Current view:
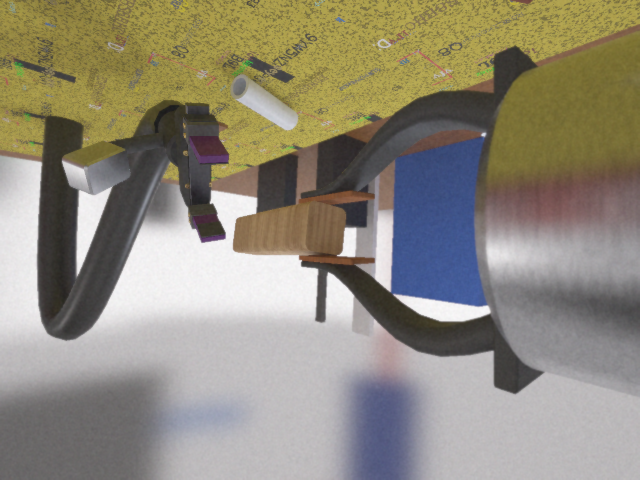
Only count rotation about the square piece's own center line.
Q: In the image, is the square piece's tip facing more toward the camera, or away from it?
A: away

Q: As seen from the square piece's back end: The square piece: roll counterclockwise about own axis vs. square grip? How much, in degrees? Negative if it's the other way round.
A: -9
